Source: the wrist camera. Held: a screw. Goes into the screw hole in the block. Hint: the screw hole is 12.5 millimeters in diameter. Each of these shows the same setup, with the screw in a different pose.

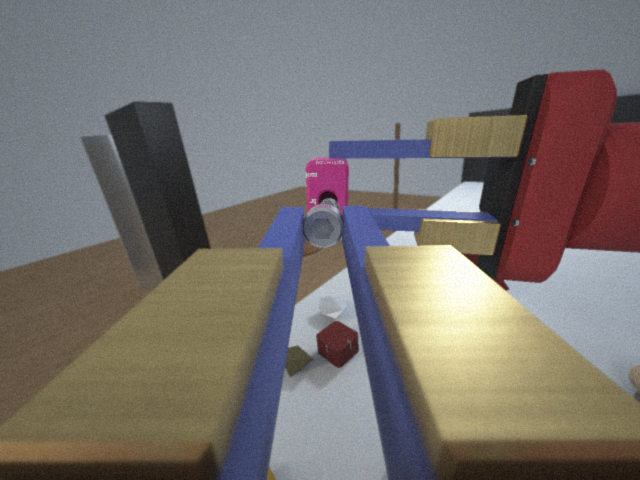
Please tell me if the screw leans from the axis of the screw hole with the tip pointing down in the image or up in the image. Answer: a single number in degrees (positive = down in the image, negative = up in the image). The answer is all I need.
2
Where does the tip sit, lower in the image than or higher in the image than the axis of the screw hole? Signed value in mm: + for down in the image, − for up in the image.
1.3
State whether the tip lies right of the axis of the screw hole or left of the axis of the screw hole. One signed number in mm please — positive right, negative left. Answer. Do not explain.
1.4
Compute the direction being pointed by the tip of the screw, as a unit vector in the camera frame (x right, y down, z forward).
[0.10, -0.33, 0.94]

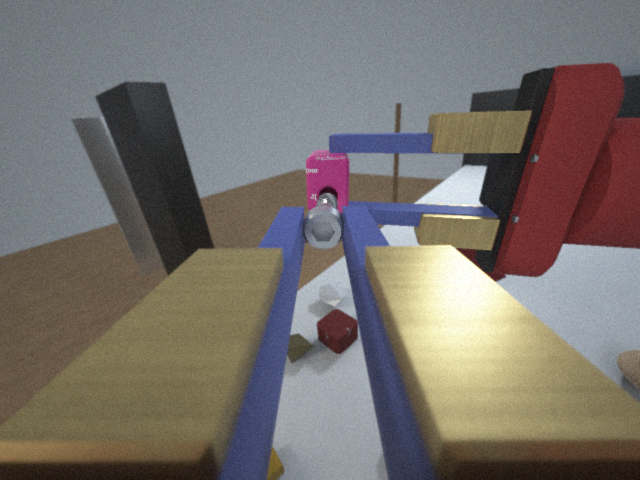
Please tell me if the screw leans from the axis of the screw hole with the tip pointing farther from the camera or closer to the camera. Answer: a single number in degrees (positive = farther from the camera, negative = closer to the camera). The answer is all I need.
0
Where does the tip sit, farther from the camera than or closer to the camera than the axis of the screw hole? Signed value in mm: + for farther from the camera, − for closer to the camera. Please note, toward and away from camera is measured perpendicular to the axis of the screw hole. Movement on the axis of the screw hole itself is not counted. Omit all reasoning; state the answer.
-0.1
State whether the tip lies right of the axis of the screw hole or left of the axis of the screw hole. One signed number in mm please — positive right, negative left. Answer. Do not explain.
0.0
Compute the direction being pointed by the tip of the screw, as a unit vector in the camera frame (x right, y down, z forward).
[0.07, -0.42, 0.90]

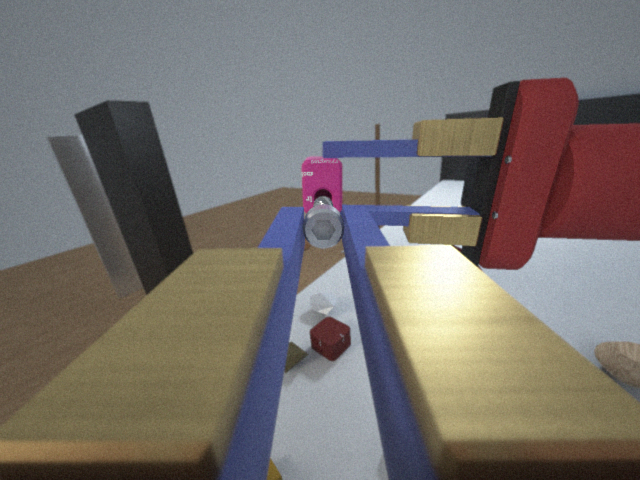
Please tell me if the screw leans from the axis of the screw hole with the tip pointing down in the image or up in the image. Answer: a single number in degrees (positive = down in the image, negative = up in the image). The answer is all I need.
0
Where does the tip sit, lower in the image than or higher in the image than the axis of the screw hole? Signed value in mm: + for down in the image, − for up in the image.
0.0
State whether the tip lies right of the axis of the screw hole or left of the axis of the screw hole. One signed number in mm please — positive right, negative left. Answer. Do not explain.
0.0
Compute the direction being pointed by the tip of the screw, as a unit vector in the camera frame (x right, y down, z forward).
[0.01, -0.37, 0.93]

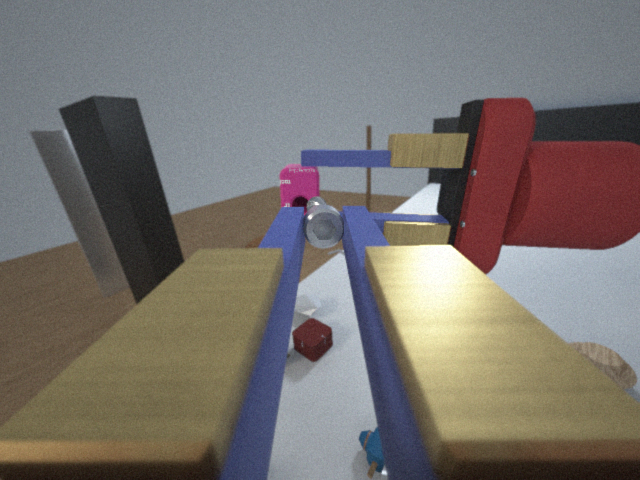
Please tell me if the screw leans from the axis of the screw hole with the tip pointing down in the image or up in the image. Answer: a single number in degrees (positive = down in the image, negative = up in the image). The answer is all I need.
0
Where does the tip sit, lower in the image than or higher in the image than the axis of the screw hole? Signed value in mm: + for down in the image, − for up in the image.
-5.9
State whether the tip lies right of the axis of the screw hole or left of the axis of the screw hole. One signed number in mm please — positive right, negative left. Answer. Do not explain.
10.8
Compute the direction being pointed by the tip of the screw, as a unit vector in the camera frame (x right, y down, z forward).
[-0.09, -0.36, 0.93]

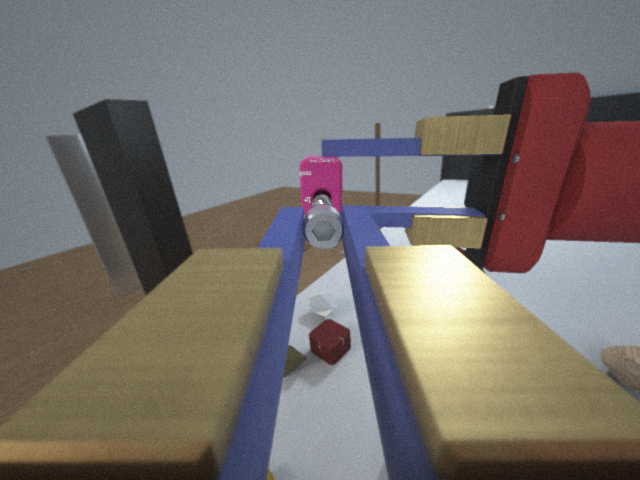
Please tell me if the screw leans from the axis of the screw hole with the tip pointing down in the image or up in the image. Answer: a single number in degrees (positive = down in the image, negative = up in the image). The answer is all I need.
-2
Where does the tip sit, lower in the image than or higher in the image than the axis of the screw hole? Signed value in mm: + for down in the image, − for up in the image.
0.0
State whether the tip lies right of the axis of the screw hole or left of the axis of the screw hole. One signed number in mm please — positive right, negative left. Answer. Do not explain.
-0.1
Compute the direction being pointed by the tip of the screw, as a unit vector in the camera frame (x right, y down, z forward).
[-0.01, -0.39, 0.92]
